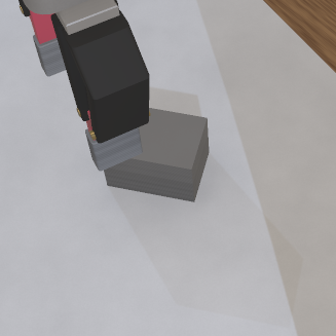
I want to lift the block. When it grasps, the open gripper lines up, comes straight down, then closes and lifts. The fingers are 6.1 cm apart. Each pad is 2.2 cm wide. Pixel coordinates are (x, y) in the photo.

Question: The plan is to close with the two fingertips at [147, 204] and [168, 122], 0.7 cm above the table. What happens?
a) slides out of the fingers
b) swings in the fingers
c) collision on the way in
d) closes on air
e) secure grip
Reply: e
